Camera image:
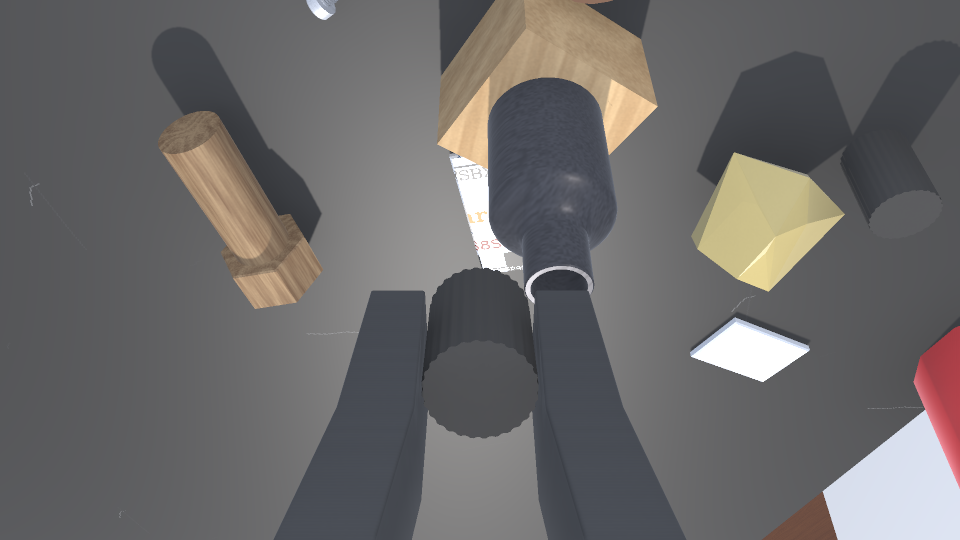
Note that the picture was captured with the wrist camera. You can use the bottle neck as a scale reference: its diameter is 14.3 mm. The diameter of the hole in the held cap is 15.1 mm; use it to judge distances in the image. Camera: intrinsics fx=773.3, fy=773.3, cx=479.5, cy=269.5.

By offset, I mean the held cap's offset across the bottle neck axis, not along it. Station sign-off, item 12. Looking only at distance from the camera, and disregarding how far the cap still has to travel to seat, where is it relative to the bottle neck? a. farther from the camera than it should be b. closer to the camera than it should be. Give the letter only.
b

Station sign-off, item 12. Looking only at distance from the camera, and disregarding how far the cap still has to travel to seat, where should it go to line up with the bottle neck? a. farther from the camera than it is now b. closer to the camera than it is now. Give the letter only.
a

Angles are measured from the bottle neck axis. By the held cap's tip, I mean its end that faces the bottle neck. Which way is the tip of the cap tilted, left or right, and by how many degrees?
Left, 2 degrees

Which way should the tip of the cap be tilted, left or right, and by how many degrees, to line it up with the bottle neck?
Right, 2 degrees

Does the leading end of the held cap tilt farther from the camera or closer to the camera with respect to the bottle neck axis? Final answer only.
farther
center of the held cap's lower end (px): (479, 312)
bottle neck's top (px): (559, 288)
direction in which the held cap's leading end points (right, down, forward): [-0.01, -0.44, 0.90]
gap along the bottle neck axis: 0.75 cm
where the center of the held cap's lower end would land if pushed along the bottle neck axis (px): (479, 282)
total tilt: 23 degrees
